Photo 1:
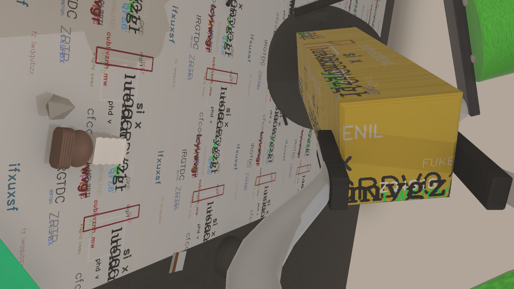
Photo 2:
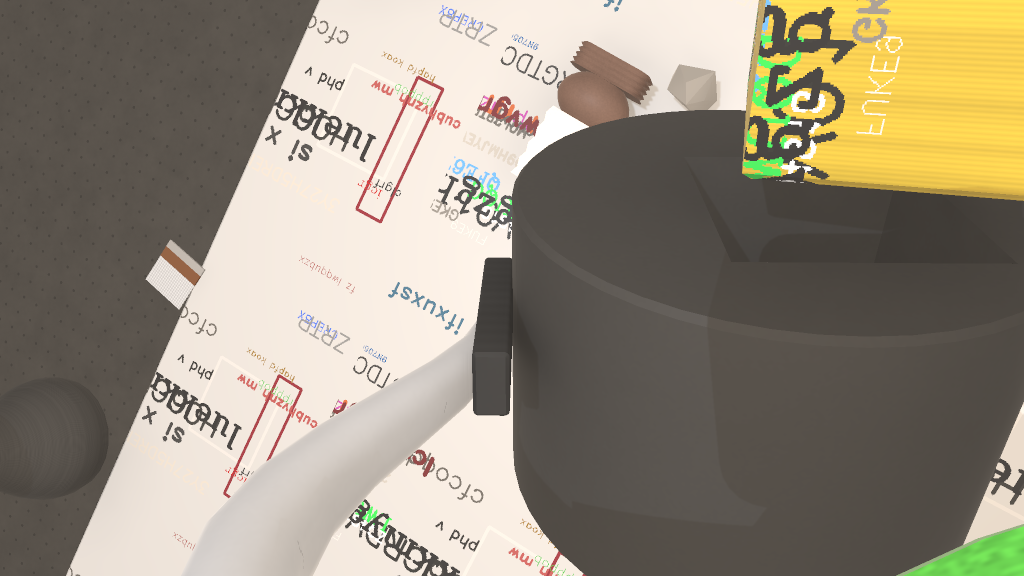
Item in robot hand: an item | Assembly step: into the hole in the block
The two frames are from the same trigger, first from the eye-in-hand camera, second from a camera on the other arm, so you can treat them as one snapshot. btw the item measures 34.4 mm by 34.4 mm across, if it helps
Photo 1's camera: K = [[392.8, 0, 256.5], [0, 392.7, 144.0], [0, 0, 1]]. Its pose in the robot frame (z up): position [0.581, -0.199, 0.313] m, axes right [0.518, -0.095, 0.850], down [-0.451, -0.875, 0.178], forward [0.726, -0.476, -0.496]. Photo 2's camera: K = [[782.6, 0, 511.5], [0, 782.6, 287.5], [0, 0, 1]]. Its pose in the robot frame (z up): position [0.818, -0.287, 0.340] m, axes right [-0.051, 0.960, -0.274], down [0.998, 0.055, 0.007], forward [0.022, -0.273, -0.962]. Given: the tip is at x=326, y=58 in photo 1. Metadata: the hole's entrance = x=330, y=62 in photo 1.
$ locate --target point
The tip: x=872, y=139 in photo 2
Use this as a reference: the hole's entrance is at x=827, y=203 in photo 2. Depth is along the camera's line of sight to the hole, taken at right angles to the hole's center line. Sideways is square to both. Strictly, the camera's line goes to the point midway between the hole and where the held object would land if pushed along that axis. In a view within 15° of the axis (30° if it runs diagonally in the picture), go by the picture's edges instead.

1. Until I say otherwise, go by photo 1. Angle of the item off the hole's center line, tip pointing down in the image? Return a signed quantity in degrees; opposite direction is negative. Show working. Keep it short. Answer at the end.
Tip at x=326, y=58
50 mm back along its center line: x=343, y=81
If it were straight, that would be at x=338, y=79
The difference has a component of 1.3 px down in the image
At about 2.03 px/mm, that's 1.3 / 2.03 = 0.6 mm
Its tail end leans asin(0.6 / 50) = 1° that way, so its tip points up in the image
Answer: -1

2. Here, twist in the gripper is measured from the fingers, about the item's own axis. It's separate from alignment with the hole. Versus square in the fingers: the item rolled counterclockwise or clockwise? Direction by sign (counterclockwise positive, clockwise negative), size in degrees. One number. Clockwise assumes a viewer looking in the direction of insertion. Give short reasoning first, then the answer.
Across its tip, its midline runs from x=299, y=61 to x=352, y=56
Square in the fingers, that would run from x=299, y=59 to x=352, y=58
So it's rolled about 4° counterclockwise
Answer: +4

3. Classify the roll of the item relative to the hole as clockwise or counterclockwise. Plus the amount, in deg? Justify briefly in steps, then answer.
Across its tip, its midline runs from x=299, y=61 to x=352, y=56
Matched to the hole, that would run from x=300, y=67 to x=352, y=50
So it's rolled about 14° clockwise
Answer: 14° clockwise

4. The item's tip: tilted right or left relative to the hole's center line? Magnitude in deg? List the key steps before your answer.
Tip at x=326, y=58
50 mm back along its center line: x=343, y=81
If it were straight, that would be at x=338, y=79
The difference has a component of 4.6 px right
At about 2.08 px/mm, that's 4.6 / 2.08 = 2.2 mm
Its tail end leans asin(2.2 / 50) = 3° that way, so its tip points left
Answer: 3° left

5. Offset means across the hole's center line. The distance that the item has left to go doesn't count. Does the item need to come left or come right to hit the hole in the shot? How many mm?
Right, 3.9 mm

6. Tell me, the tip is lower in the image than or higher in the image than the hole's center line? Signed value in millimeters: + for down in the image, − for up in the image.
-4.1
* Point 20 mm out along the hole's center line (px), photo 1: x=334, y=70
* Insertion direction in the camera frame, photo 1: [0.04, -0.40, 0.92]
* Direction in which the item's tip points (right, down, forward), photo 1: [0.00, -0.41, 0.91]
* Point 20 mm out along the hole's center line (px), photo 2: x=859, y=61
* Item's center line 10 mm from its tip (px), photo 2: x=888, y=68
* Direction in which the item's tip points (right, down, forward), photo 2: [0.03, 0.84, 0.55]
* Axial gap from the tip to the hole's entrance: 8.5 mm
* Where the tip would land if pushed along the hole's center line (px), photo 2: x=858, y=196
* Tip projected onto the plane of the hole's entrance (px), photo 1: x=324, y=56

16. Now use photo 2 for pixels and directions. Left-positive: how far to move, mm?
3.8 mm

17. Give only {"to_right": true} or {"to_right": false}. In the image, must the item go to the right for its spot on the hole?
{"to_right": false}

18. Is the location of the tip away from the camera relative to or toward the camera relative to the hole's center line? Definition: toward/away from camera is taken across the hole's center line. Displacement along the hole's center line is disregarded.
Away

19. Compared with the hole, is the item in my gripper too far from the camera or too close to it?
It's too far from the camera.

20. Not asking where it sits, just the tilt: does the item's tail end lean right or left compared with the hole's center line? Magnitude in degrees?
1° left
